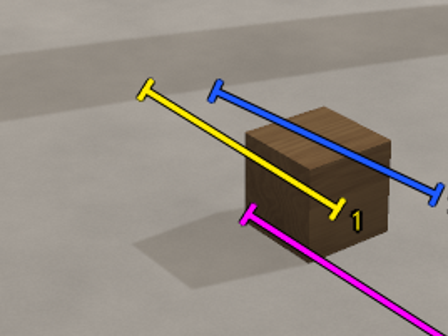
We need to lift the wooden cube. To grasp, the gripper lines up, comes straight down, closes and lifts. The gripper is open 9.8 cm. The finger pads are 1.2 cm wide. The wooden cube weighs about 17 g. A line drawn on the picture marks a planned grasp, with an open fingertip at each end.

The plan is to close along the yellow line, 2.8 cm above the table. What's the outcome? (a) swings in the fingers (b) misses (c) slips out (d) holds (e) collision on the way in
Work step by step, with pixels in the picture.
Open fingertips: [145, 89] and [337, 208]
Way in: clear.
The fingers overlap it by 0.3 cm from their tips.
They meet a corner or a slope.
That's too steep for friction to hold.
Answer: c
